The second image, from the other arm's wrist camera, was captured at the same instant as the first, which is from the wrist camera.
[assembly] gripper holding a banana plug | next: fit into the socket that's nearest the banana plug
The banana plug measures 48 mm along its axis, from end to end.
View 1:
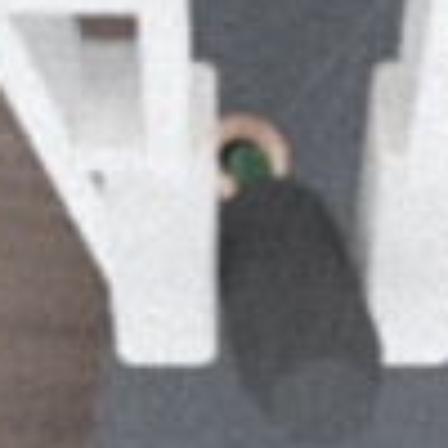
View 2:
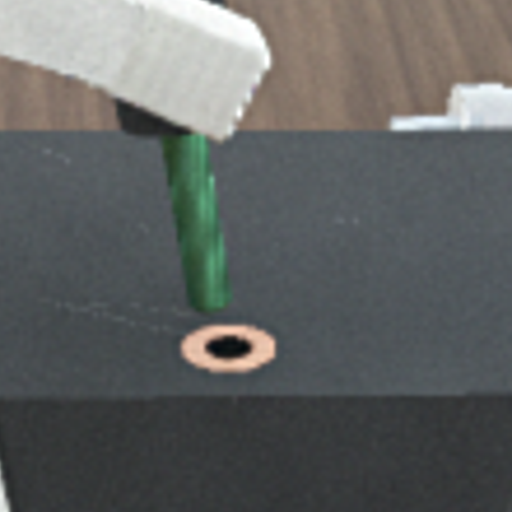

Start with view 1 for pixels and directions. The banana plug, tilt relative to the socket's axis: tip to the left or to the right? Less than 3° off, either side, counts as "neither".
left
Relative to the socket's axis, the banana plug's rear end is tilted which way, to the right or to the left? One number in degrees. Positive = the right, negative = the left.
6
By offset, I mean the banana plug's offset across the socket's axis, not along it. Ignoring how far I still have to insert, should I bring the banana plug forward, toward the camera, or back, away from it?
I should bring it back.
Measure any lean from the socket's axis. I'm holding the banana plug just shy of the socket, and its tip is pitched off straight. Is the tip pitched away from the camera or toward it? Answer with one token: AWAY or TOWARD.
AWAY
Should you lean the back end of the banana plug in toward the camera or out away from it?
away
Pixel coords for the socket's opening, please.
(239, 158)
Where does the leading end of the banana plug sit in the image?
(249, 163)
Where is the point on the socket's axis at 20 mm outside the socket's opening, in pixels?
(236, 265)
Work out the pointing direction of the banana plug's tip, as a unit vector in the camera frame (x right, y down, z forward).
[-0.09, -0.41, 0.91]
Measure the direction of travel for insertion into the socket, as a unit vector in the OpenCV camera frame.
[0.02, -0.52, 0.85]
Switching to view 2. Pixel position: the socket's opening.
(229, 348)
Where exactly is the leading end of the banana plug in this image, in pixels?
(211, 307)
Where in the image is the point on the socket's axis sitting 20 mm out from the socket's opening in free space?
(226, 144)
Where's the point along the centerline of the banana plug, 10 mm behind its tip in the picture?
(194, 202)
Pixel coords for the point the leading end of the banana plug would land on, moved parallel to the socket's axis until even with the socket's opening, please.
(212, 344)
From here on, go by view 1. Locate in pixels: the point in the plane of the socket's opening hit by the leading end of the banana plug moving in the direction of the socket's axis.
(250, 144)
